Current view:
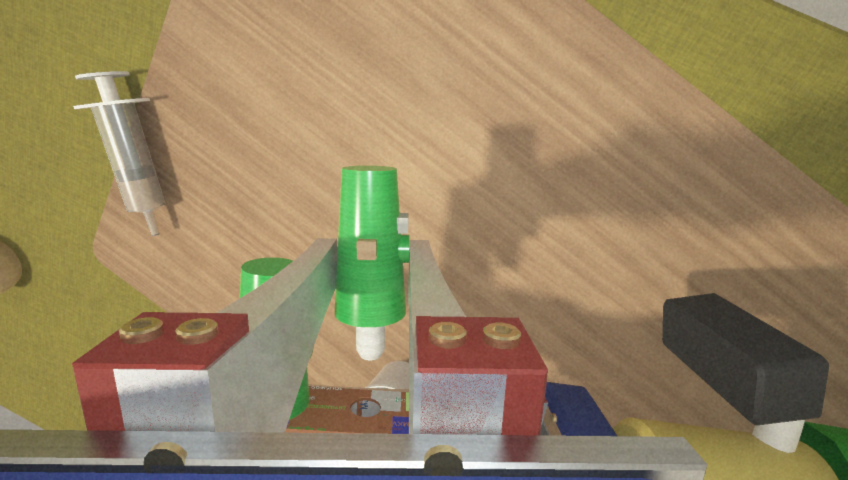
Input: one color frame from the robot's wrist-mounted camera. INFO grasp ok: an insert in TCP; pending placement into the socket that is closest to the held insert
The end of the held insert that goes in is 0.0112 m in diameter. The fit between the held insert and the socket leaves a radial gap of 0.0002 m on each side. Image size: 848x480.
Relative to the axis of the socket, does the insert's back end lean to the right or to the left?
left
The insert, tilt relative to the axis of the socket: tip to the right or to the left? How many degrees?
right, 3 degrees
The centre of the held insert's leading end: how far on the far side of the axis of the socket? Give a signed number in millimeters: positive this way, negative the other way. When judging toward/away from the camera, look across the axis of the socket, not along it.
11
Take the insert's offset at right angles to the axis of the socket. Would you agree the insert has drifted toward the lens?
No
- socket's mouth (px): [365, 406]
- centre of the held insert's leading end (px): [370, 354]
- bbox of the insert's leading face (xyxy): [360, 349, 381, 360]
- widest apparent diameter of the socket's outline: 30 px
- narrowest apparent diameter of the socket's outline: 19 px
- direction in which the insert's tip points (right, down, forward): [-0.02, 0.96, 0.29]
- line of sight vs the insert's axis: 61 degrees
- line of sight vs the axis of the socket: 53 degrees
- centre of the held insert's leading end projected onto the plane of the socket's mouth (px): [368, 390]
